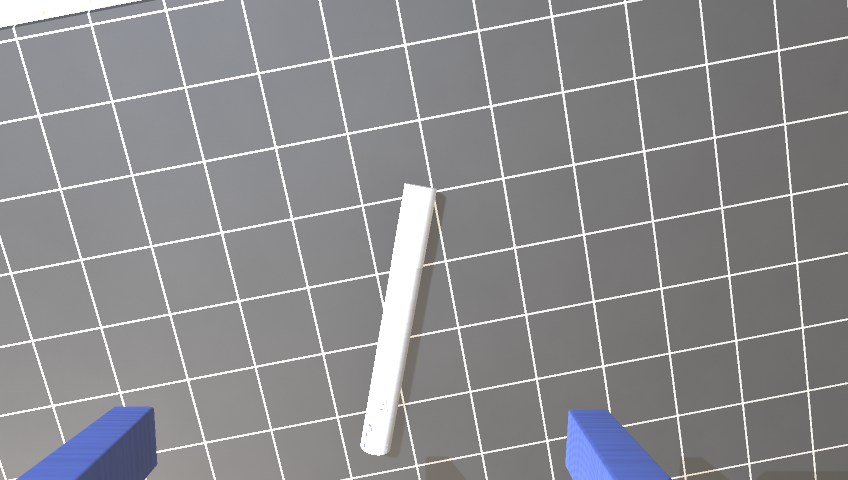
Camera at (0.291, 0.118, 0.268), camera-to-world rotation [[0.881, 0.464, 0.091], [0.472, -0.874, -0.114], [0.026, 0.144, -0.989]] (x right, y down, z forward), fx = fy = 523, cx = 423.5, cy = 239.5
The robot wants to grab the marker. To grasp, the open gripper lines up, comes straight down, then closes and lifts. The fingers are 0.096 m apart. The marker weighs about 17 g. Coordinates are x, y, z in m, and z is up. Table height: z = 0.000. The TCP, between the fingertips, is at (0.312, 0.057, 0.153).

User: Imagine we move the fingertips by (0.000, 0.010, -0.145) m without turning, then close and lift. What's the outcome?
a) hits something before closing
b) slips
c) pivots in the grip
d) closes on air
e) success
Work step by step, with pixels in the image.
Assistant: Open fingertips: (302, 271) and (492, 273)
Their height above the table: 0.008 m
Way in: clear.
The fingers overlap it by 0.008 m from their tips.
Width at the pads: 0.017 m
Once gripped, the pads press on it head-on.
Weight: about 17 g
Center of mass: (397, 320), 0.027 m horizontally from the middle of where it's gripped
The pads can hold that.
Answer: e

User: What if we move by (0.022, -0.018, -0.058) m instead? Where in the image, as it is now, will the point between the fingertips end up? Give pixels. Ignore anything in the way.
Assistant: (410, 421)

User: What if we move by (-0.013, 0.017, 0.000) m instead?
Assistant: (348, 350)

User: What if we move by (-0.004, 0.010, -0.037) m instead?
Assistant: (378, 341)
